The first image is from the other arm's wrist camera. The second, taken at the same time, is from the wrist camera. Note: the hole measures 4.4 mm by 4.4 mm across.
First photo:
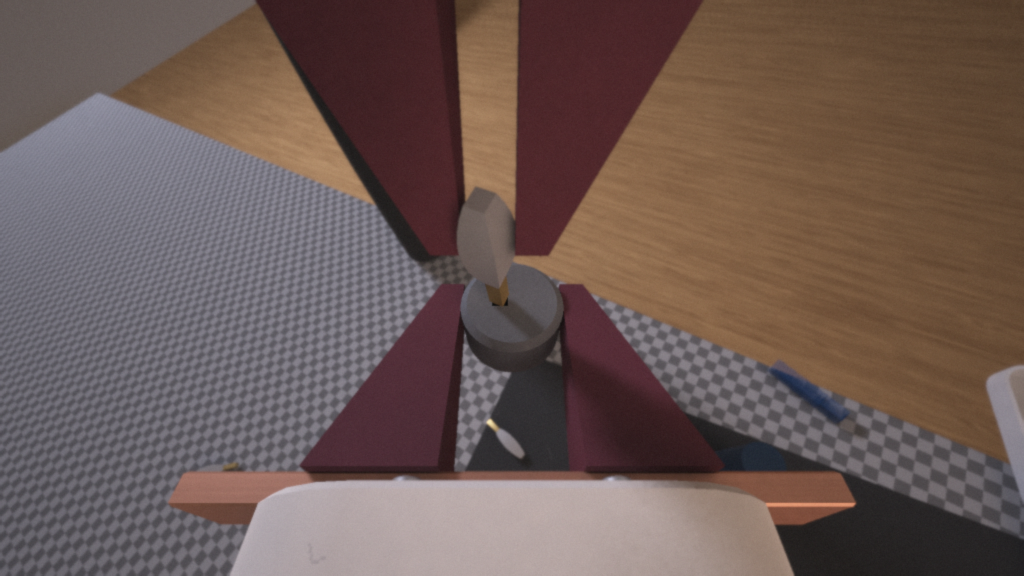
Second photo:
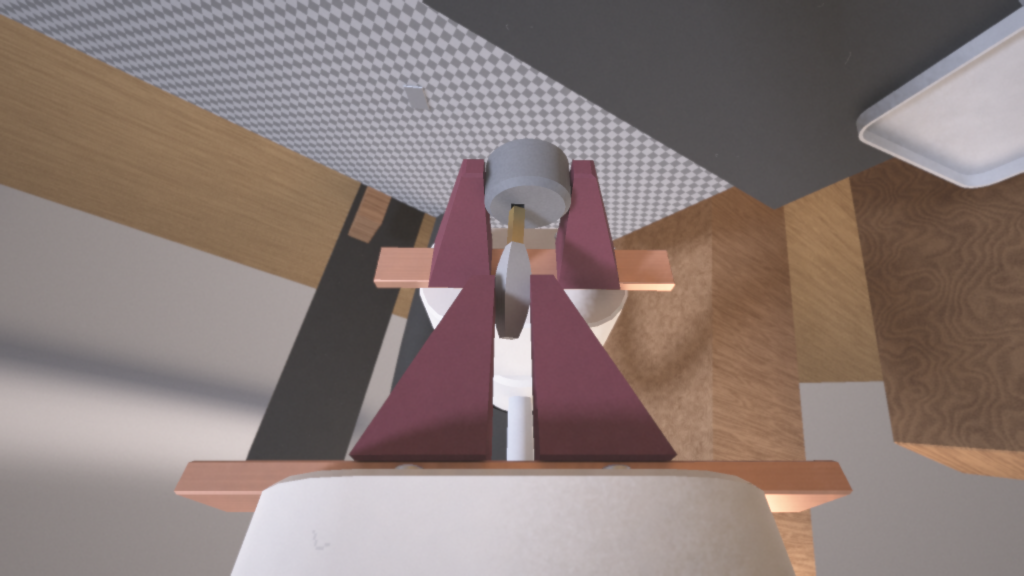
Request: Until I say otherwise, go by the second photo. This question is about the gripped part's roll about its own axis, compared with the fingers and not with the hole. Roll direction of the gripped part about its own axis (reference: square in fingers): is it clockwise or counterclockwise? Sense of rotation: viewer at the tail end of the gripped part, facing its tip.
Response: Clockwise
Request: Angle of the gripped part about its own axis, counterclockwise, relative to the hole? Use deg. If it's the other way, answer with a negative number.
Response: -25
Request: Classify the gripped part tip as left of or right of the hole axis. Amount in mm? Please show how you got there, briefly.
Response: Tip at (517, 208), hole at (517, 207)
Gap along the axis ≈ 0.4 mm
Pushed straight in, it lands at (517, 207)
Its miss has a component of 0.5 px left
Scale that way ≈ 3.11 px/mm
Offset = 0.5 / 3.11 = 0.2 mm
Answer: Left, 0.2 mm
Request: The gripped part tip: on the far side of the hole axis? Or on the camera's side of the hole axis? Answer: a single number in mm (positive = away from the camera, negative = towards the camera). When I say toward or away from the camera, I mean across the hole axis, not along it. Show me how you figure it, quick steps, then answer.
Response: The second photo: tip at (517, 208), hole at (517, 207)
The first photo: tip at (499, 298), hole at (500, 299)
Let g be the gap along the axis, d the offset away from the second photo's camera, and s the offset to the right in the second photo
s ≈ -0.2 mm
In the second photo it looks 0.4 mm out along the axis: 0.82 g + 0.57 d = 0.4
In the first photo it looks 0.1 mm out along the axis: 0.52 g - 0.85 d - 0.05 s = 0.1
Solving: g = 0.4 mm, d = 0.1 mm
Answer: +0.1
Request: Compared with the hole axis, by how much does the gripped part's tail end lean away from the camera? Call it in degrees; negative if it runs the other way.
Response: +7
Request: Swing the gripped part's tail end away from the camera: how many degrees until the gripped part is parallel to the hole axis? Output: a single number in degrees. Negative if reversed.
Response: -7
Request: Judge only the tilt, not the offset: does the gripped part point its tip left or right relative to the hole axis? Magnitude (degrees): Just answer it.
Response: Right, 3°
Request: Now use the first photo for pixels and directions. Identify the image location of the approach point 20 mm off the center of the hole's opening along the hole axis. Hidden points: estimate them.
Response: (497, 253)
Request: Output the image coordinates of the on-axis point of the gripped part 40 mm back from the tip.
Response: (481, 206)
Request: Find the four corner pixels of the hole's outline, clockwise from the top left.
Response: (492, 292), (508, 292), (508, 306), (491, 306)
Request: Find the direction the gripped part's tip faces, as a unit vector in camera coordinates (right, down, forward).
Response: [0.05, 0.43, 0.90]
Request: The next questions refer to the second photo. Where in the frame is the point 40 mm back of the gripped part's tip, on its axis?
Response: (509, 332)
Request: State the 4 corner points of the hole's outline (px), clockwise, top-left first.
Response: (510, 203), (524, 203), (524, 211), (510, 211)
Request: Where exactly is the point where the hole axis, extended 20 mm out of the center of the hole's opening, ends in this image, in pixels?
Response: (517, 263)
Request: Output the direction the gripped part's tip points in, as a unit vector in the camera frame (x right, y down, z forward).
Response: [0.06, -0.96, 0.26]
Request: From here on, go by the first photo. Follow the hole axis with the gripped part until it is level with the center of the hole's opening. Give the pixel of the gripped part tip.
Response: (499, 299)
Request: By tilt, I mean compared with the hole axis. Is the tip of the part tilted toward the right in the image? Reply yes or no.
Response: yes
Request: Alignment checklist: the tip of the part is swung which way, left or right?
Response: right
